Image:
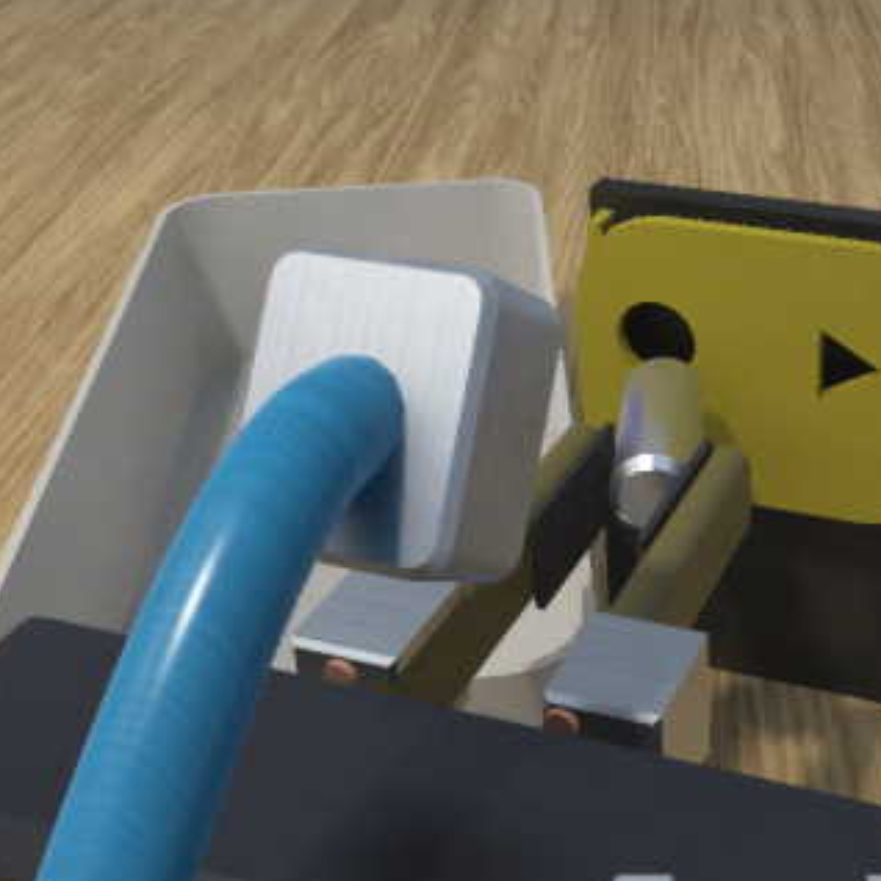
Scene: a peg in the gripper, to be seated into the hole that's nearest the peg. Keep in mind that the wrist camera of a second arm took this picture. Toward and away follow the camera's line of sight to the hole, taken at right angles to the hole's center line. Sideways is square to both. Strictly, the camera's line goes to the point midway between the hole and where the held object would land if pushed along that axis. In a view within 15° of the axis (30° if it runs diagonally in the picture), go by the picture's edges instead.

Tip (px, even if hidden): (665,389)
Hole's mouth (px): (655,340)
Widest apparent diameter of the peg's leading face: 62 px
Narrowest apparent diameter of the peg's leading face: 54 px
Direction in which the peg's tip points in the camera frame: [0.01, -0.48, 0.88]
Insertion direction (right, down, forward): [0.31, -0.46, 0.83]
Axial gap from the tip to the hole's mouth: 8.9 mm
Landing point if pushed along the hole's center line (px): (679,370)
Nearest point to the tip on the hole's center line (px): (640,358)
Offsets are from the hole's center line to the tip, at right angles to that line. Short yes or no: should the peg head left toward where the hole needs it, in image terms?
Yes
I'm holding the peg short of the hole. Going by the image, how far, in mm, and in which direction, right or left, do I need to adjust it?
8.0 mm, left
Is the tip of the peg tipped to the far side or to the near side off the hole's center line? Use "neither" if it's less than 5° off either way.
Far side
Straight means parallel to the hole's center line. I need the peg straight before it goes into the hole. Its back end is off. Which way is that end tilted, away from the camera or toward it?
Toward the camera.
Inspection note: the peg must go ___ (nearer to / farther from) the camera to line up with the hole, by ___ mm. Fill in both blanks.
Nearer to, 2.2 mm
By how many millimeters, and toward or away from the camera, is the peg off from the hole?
2.2 mm away from the camera.
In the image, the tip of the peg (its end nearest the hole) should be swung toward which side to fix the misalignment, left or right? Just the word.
right
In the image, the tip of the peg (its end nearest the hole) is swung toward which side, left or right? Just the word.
left
